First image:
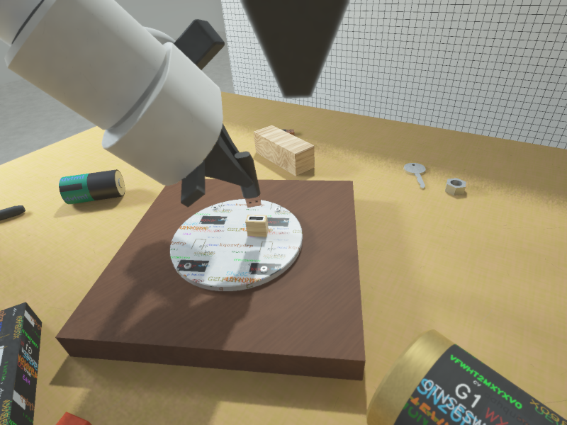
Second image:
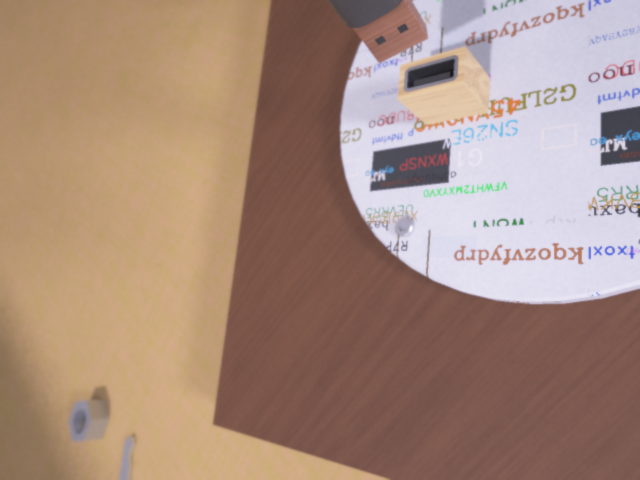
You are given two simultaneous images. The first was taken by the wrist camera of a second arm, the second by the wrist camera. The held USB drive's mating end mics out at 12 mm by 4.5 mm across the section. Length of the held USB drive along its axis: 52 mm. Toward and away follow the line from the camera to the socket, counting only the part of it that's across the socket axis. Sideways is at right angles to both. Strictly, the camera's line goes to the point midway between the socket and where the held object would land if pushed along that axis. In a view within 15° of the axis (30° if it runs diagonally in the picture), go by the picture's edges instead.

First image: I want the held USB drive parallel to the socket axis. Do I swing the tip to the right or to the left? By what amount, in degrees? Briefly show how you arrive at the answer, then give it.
Tip at x=254, y=205
50 mm back along its center line: x=242, y=157
If it were straight, that would be at x=246, y=150
The difference has a component of 4.8 px to the left
At about 1.37 px/mm, that's 4.8 / 1.37 = 3.5 mm
Its tail end leans asin(3.5 / 50) = 4° that way, so its tip points to the right
Final answer: Left, 4°

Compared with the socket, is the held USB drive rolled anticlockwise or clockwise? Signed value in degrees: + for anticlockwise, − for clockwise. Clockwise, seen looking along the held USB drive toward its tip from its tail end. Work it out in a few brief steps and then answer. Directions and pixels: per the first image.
Across its tip, its midline runs from x=247, y=206 to x=261, y=203
Matched to the socket, that would run from x=247, y=204 to x=261, y=205
So it's rolled about 15° anticlockwise
Final answer: 15

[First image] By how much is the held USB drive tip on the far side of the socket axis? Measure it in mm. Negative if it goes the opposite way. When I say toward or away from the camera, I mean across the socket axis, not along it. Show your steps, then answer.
The first image: tip at x=254, y=205, socket at x=256, y=218
The second image: tip at x=402, y=45, socket at x=430, y=74
Let g be the gap along the axis, d the offset away from the first image's camera, and s the offset to the right in the first image
s ≈ -0.1 mm
In the first image it looks 11.2 mm out along the axis: 0.8 g + 0.61 d = 11.2
In the second image it looks 8.9 mm out along the axis: 0.64 g - 0.71 d + 0.31 s = 8.9
Solving: g = 14.0 mm, d = 0.0 mm
Final answer: 0.0

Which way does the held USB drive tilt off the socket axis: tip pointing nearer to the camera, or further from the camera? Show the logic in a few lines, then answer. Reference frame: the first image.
If it were straight, the held USB drive would be seen about 55° from end-on
It's seen about 45° from end-on
Its tail end leans 55 - 45 = 10° nearer to the camera, so its tip points further from the camera
Final answer: Further
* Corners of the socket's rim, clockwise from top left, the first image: x=249, y=216, x=263, y=216, x=262, y=220, x=248, y=219
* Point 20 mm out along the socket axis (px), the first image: x=253, y=199
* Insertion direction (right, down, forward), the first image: [0.05, 0.80, 0.60]
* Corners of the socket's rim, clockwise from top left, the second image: x=408, y=71, x=455, y=58, x=454, y=77, x=406, y=89
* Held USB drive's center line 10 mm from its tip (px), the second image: x=381, y=12
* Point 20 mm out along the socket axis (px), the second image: x=388, y=30
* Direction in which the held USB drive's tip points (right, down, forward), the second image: [0.57, 0.39, 0.72]
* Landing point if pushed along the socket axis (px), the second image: x=430, y=74
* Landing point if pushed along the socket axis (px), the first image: x=256, y=218

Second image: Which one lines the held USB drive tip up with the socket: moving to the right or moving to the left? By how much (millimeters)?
0.0 mm

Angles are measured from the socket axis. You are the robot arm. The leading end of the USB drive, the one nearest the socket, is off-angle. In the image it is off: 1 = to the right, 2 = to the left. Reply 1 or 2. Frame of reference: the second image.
2
